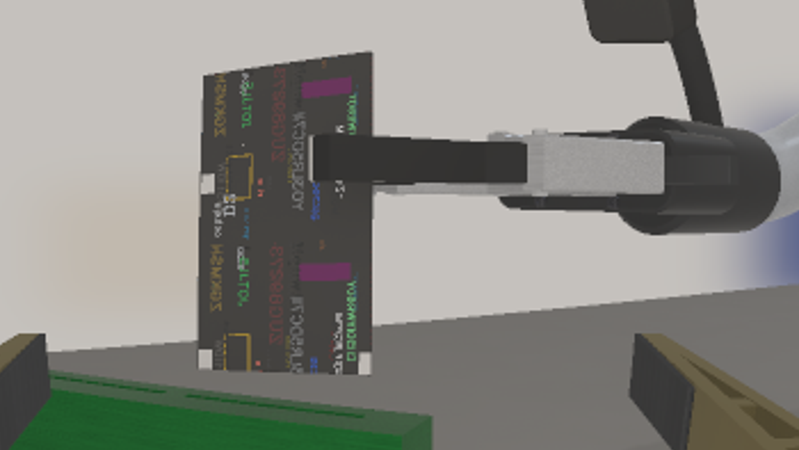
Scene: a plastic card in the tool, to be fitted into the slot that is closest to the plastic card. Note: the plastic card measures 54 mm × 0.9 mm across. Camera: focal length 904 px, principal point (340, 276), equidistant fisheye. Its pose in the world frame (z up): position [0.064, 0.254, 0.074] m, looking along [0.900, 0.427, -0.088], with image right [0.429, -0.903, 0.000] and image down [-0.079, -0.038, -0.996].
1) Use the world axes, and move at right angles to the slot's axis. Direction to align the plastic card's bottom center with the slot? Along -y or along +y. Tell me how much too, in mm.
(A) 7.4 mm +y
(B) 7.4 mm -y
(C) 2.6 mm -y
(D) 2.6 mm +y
D
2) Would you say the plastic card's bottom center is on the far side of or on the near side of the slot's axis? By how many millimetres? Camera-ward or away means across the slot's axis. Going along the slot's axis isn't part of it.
Can't tell exactly from this view: somewhere between 7.0 mm to the near side and 5.0 mm to the far side. I'd look again from closer, or from another side.
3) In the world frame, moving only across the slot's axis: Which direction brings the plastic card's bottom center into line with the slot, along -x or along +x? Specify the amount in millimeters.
-x, 1.2 mm
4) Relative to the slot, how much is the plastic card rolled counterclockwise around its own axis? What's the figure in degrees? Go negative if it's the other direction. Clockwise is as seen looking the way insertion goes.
0
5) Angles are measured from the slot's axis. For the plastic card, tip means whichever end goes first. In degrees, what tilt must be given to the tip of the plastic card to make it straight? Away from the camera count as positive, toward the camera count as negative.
+8°
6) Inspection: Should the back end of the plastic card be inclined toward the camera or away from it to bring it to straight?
The back end should be inclined 8° toward the camera.
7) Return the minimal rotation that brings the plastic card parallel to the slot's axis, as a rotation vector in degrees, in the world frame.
[3, -8, 0]
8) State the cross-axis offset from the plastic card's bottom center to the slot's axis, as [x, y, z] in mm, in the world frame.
[-1.2, 2.6, 0.0]
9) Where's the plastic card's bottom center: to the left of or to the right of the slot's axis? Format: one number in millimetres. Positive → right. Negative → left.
2.9
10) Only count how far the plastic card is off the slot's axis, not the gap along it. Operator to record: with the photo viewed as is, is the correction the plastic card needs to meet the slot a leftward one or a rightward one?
Leftward
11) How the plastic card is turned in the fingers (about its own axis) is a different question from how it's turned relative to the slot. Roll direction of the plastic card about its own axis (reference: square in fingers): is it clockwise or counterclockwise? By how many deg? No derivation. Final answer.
Counterclockwise, 28°
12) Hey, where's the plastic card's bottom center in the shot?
(279, 372)
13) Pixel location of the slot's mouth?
(269, 405)
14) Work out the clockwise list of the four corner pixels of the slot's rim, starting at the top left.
(182, 396), (188, 394), (365, 415), (361, 417)
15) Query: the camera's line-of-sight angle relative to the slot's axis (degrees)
77°
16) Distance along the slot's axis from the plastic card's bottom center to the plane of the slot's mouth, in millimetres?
9.3 mm
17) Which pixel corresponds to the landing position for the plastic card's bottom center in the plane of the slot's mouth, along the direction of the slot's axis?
(280, 405)
